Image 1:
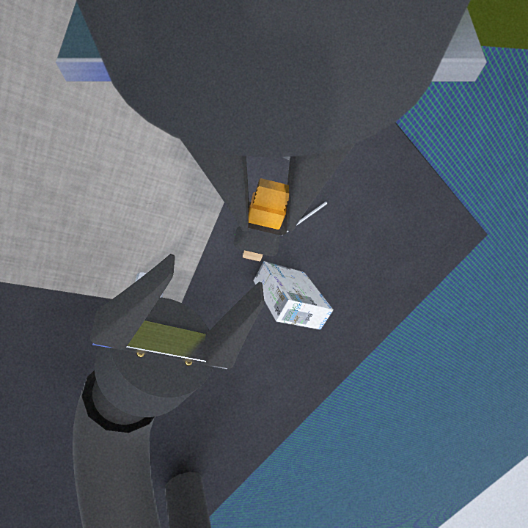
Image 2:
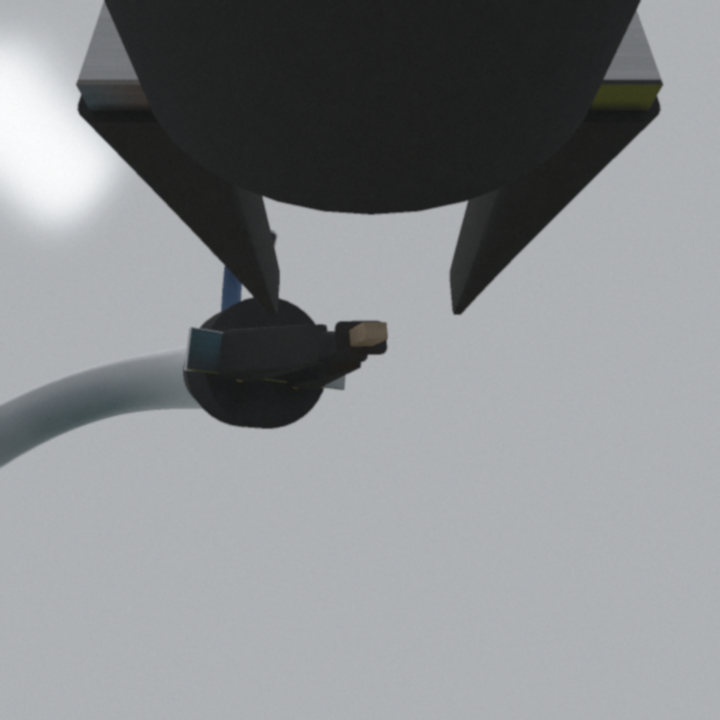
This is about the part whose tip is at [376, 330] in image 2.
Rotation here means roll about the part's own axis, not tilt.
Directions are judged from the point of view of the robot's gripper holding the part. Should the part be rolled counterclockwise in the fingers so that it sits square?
yes
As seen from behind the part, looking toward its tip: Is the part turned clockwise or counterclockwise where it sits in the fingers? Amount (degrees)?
clockwise, 8.7°
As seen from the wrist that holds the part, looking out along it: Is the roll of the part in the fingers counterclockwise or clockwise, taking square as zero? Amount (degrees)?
clockwise, 8.7°
